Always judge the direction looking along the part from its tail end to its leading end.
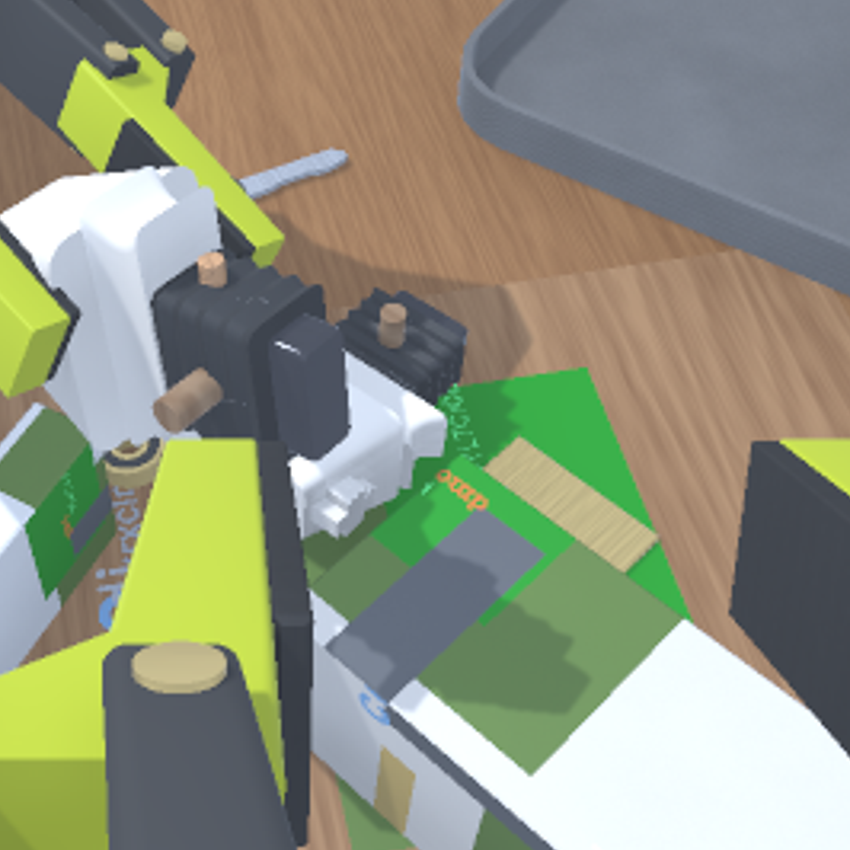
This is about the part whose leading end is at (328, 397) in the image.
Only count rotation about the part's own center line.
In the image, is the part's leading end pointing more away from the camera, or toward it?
Toward
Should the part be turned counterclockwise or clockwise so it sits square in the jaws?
Counterclockwise
